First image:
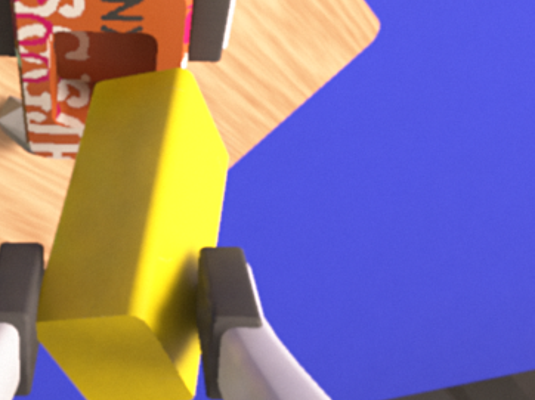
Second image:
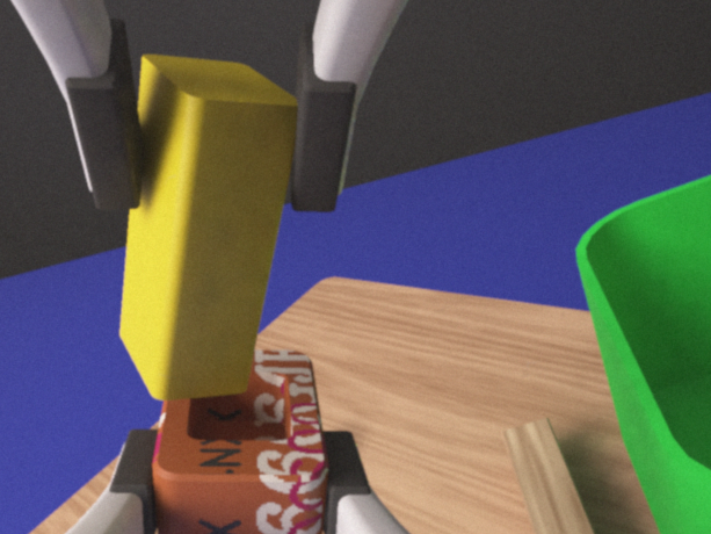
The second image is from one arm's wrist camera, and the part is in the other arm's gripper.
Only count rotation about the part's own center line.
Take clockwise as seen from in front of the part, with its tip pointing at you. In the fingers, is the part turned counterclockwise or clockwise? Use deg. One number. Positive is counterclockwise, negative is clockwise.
-23
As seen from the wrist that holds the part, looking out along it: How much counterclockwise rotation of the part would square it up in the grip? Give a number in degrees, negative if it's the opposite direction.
-23
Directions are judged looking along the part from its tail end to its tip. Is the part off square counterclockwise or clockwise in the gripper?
Counterclockwise
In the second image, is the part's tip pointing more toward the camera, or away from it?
Away
